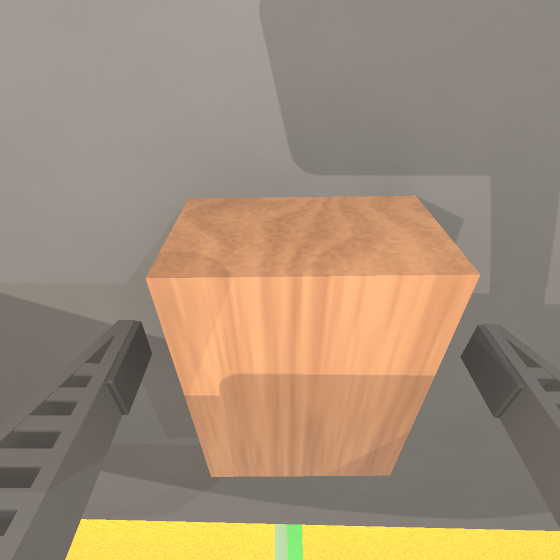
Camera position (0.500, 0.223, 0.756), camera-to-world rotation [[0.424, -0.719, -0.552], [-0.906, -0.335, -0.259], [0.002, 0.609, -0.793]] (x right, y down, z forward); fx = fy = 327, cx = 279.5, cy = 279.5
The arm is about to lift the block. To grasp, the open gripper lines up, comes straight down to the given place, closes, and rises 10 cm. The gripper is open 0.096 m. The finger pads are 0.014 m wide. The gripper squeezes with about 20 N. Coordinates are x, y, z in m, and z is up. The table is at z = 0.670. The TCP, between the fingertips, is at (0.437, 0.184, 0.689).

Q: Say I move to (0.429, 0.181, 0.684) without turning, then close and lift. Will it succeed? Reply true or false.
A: true

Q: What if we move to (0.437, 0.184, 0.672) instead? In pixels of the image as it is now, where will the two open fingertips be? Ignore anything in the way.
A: (163, 300) and (445, 304)

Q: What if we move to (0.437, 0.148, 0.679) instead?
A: (261, 346) and (532, 349)

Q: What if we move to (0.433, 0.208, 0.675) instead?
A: (83, 291) and (381, 294)

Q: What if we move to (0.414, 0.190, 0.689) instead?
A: (115, 374) and (404, 377)

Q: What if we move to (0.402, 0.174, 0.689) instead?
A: (156, 404) and (418, 406)
